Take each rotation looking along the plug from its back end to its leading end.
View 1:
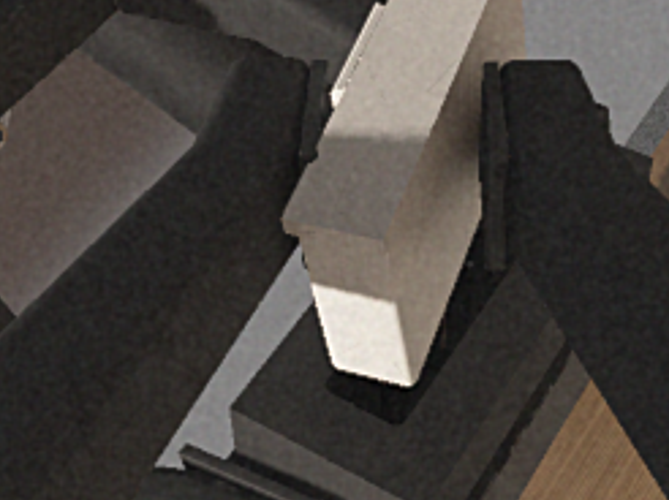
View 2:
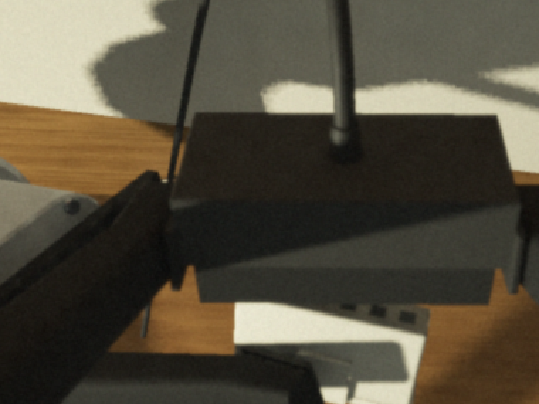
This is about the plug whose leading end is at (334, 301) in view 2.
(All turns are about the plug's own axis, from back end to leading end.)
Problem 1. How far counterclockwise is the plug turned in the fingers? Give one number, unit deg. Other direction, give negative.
-19.0
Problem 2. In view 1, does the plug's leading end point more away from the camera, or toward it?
away
